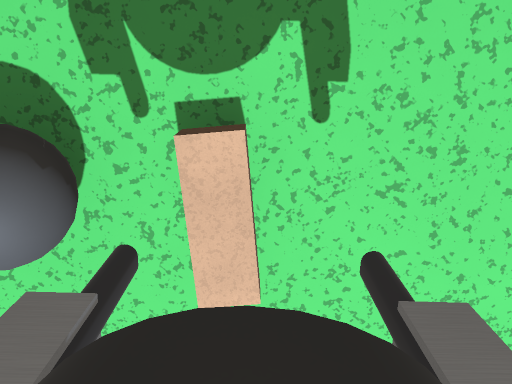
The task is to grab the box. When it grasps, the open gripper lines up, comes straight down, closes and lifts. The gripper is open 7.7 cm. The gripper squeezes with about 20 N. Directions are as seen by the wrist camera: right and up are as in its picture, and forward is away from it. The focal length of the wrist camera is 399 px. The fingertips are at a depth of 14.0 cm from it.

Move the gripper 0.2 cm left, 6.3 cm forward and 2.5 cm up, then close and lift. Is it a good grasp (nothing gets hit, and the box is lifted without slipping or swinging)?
Yes.

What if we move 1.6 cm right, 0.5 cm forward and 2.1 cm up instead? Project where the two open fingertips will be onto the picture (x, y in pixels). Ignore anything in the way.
[188, 198] and [401, 204]

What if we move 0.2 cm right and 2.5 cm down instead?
[145, 329] and [365, 334]

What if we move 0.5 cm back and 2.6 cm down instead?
[135, 337] and [362, 343]
